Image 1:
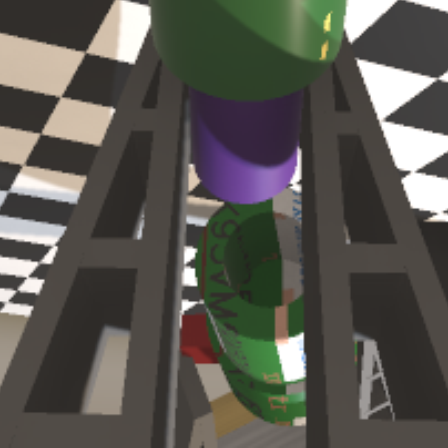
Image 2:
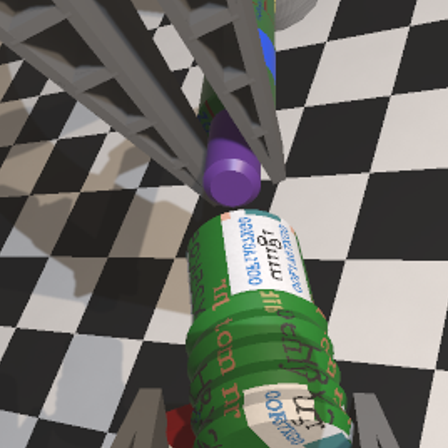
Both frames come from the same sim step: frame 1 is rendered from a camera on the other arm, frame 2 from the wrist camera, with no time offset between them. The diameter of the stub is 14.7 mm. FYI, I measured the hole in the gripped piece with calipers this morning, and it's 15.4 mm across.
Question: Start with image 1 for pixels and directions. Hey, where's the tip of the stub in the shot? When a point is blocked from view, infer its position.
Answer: [244, 163]
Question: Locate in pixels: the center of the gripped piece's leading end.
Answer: [269, 258]
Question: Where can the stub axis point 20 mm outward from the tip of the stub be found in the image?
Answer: [243, 234]
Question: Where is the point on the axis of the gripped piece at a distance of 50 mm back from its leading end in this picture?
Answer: [289, 350]
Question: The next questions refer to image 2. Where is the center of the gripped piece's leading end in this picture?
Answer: [243, 253]
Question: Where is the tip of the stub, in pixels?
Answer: [231, 188]
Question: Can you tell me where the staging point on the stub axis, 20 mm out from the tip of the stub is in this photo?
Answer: [227, 239]
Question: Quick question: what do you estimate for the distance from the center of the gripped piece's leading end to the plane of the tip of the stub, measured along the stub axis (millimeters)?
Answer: 26.9 mm
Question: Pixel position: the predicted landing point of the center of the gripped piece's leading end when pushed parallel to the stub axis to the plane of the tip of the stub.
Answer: [246, 182]
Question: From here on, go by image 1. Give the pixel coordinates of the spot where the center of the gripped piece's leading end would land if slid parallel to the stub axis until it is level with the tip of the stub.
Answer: [275, 165]
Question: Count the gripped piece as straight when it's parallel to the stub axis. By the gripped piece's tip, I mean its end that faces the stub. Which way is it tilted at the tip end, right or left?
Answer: left
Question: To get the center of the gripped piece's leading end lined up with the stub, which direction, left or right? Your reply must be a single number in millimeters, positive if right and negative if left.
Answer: -4.4
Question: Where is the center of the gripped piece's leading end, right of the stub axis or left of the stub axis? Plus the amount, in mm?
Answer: right, 4.4 mm
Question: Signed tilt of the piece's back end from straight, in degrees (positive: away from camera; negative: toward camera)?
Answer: +6°
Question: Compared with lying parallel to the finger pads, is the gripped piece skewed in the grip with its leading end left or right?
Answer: left
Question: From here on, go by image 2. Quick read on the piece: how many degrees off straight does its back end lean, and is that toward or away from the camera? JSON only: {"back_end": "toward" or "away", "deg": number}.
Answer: {"back_end": "away", "deg": 2}
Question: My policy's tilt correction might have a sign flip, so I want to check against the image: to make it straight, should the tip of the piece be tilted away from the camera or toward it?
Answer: The tip should be tilted away from the camera.
